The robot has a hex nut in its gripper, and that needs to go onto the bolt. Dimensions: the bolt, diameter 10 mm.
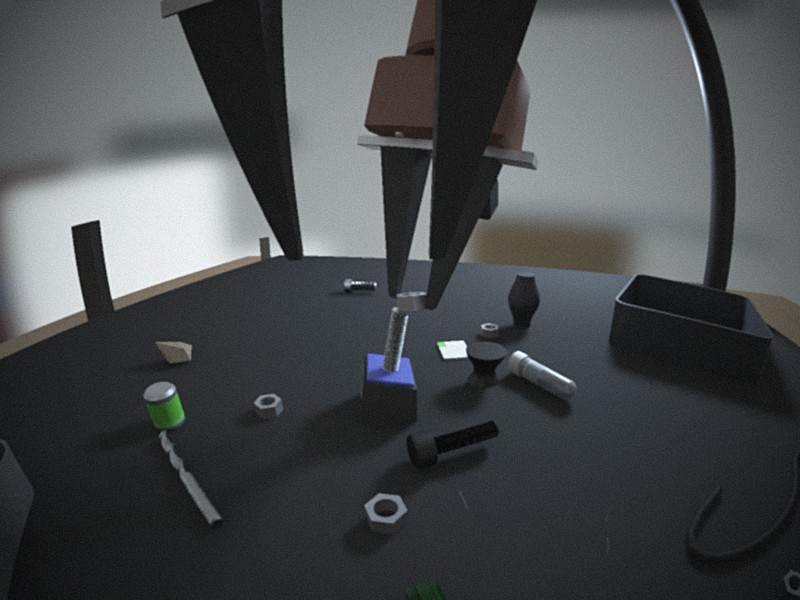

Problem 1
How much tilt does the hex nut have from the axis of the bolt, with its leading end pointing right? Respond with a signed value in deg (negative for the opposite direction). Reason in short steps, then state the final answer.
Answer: Leading end at [412, 309]
10 mm back along its center line: [410, 291]
If it were straight, that would be at [415, 292]
The difference has a component of 4.4 px left
At about 1.8 px/mm, that's 4.4 / 1.8 = 2.4 mm
Its tail end leans asin(2.4 / 10) = 14° that way, so its leading end points right
Answer: +14
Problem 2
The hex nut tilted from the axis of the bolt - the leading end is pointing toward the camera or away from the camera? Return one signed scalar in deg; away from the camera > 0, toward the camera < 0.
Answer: -8
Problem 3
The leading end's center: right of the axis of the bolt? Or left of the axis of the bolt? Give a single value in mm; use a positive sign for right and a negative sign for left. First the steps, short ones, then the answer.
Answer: Leading end at [412, 309], bolt at [400, 310]
Gap along the axis ≈ 2.6 mm
Pushed straight on, it lands at [411, 313]
Its miss has a component of 11.2 px right
Scale that way ≈ 1.76 px/mm
Offset = 11.2 / 1.76 = 6.4 mm
Answer: +6.4
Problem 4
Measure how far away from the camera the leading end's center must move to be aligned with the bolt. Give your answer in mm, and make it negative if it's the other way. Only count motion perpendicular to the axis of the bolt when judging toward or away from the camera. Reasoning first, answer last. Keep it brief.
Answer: Leading end at [412, 309], bolt at [400, 310]
Gap along the axis ≈ 2.6 mm
Pushed straight on, it lands at [411, 313]
Its miss has a component of 1.7 px toward the camera
Scale that way ≈ 0.54 px/mm
Offset = 1.7 / 0.54 = 3.1 mm
Answer: +3.1
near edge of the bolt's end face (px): [399, 312]
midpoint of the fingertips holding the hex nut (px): [411, 303]
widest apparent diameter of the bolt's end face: 17 px
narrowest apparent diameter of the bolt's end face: 5 px
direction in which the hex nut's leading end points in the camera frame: [0.07, 0.99, 0.13]
